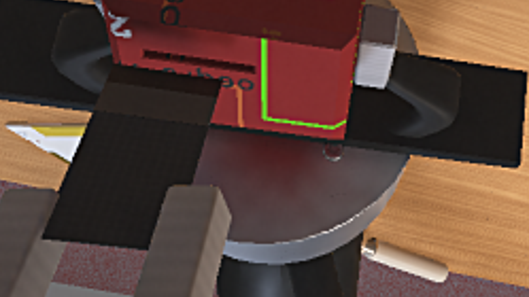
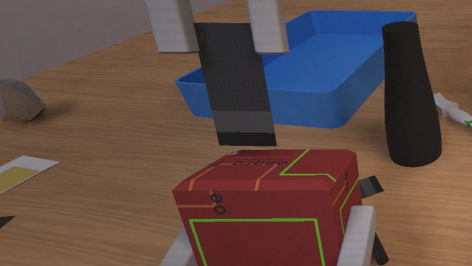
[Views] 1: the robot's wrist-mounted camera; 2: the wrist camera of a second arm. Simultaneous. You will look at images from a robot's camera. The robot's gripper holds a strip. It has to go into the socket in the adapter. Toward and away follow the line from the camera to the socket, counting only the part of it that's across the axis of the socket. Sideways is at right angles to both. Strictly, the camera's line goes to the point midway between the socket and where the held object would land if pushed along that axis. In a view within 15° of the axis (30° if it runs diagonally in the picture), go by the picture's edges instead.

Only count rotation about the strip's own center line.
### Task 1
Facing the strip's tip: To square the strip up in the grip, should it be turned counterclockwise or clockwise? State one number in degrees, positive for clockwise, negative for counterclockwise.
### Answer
14

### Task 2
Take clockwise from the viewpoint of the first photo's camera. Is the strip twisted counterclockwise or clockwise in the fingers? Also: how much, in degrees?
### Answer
clockwise, 14°

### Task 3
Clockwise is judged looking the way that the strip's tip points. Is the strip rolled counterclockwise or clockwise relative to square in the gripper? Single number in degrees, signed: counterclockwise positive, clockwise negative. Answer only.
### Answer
-14

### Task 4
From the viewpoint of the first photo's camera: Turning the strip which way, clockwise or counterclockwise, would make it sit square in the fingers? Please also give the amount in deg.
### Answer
counterclockwise, 14°
